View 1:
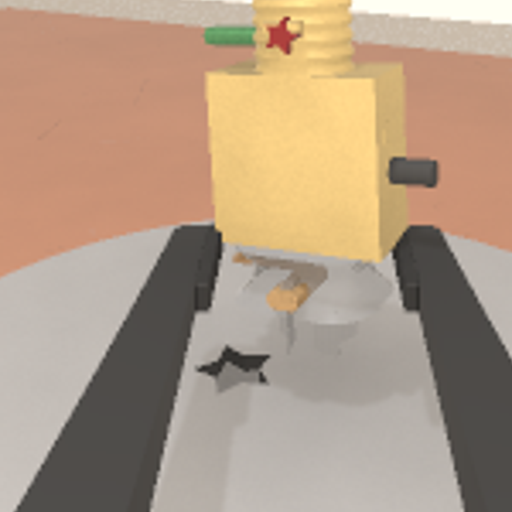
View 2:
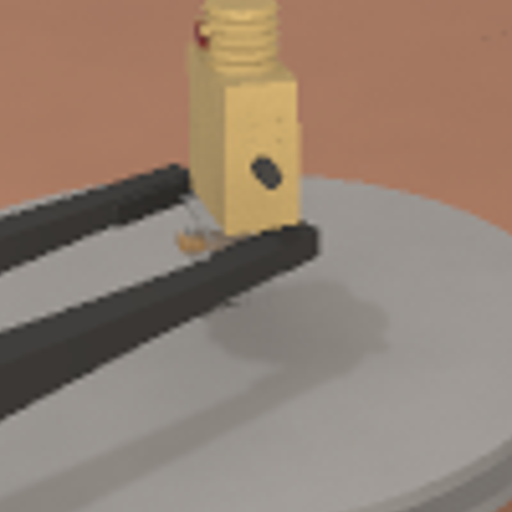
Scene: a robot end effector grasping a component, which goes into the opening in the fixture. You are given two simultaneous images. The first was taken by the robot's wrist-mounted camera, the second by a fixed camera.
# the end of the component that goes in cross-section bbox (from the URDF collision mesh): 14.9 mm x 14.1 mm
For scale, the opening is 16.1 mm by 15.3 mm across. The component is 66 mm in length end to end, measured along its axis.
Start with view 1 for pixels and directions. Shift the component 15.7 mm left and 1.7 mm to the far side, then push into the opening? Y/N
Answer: No. Tilt the component's rear end 2° right and 5° to the near side, pivoting on its tip. Twist it 24° counterclockwise, as seen from its rear end. Then make that move, and push it straight in.
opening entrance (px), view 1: [235, 368]
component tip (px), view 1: [317, 340]
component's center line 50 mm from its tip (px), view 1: [305, 81]
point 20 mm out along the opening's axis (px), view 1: [233, 274]
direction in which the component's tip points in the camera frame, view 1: [0.05, 0.99, 0.16]
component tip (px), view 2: [244, 299]
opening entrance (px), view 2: [204, 302]
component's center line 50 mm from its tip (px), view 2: [241, 73]
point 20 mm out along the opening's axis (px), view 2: [199, 218]
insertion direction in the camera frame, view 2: [0.03, 0.96, 0.28]
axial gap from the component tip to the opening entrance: 6.7 mm
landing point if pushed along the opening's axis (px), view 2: [246, 327]
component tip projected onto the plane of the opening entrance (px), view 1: [317, 371]
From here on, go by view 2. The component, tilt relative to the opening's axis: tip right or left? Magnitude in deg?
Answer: left, 2°
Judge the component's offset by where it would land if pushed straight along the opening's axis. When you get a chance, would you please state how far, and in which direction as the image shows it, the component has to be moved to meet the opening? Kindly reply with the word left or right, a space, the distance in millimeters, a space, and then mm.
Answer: left 8.7 mm
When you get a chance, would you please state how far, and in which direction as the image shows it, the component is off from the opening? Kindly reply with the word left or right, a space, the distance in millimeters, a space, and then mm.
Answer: right 8.7 mm
